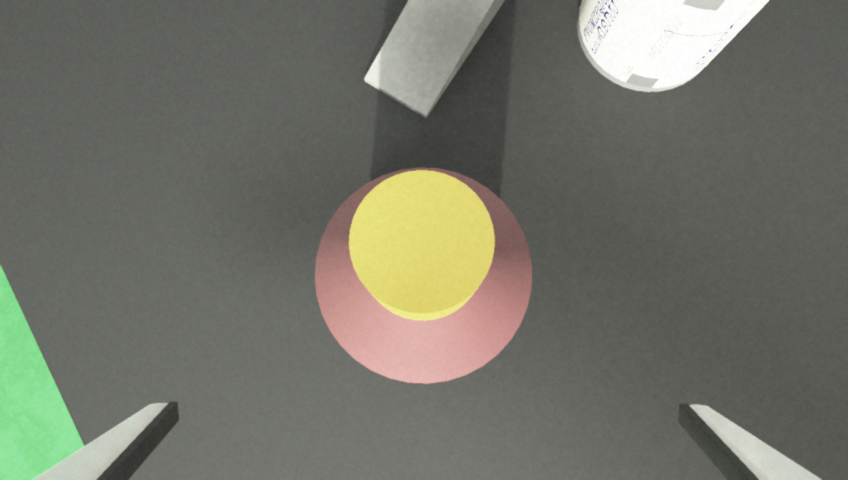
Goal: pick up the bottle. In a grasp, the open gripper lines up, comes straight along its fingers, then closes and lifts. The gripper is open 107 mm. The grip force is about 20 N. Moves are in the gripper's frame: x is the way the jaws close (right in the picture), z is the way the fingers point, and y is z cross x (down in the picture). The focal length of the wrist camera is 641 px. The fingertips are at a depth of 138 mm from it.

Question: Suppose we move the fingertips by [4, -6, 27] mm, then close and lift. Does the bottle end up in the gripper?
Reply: No.

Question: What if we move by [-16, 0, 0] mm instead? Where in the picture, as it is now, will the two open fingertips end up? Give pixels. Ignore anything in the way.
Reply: [105, 411] and [603, 413]

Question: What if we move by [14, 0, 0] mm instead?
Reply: [242, 410] and [741, 412]
